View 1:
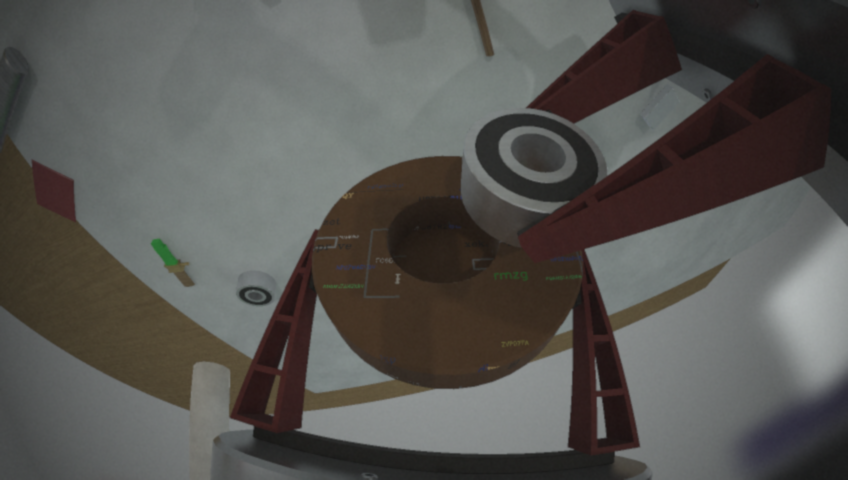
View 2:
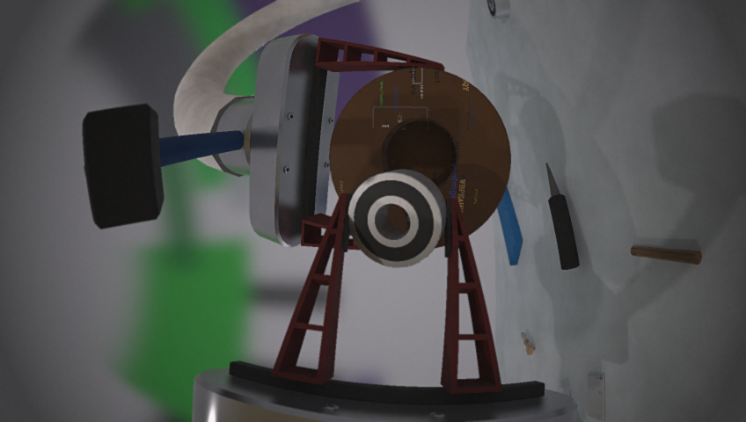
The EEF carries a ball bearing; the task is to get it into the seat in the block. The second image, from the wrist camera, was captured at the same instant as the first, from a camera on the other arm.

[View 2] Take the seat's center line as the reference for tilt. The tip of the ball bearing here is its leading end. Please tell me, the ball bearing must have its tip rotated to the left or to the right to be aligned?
To the left.
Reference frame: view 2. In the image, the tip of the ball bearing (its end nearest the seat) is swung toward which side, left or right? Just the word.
right
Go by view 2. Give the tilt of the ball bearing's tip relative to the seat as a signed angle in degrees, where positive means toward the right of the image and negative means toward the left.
+8°
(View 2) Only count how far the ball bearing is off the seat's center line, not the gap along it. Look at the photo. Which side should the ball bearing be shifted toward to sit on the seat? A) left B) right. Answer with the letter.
B
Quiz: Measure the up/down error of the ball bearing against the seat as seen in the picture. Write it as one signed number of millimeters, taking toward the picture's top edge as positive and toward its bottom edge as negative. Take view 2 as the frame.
-25.3 mm
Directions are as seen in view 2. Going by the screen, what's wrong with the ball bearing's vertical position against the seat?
It's low
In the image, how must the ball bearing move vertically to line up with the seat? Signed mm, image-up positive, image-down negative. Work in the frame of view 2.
+25.3 mm
